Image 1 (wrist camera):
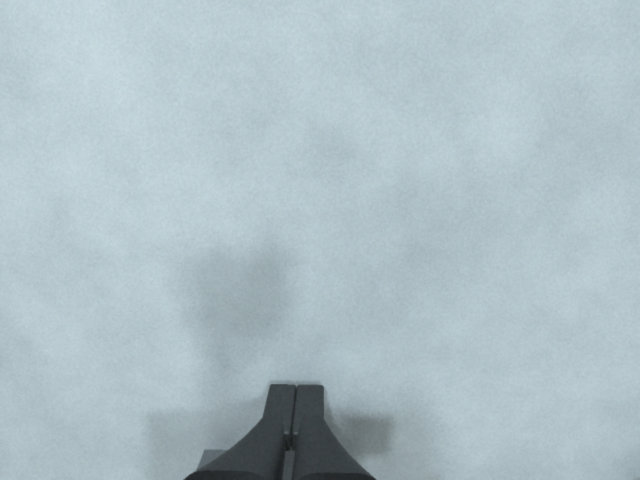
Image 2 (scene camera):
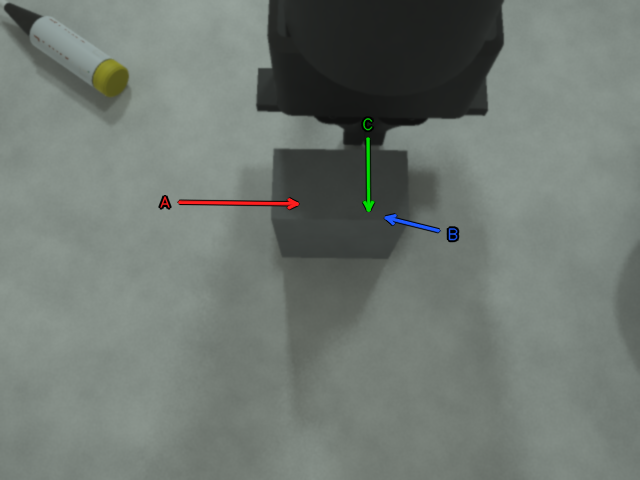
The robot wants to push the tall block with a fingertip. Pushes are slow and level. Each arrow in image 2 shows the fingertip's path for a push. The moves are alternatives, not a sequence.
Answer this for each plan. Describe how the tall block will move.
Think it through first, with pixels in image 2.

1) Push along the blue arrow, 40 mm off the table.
Center of mass: (337, 210)
Path: (438, 230) to (386, 217)
The line of the push goes through the center of mass.
That leaves almost no lever to turn it.
Answer: It slides along with almost no turn.

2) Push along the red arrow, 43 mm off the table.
Center of mass: (337, 210)
Path: (179, 202) to (297, 203)
The line of the push goes through the center of mass.
That leaves almost no lever to turn it.
Answer: It slides along with almost no turn.
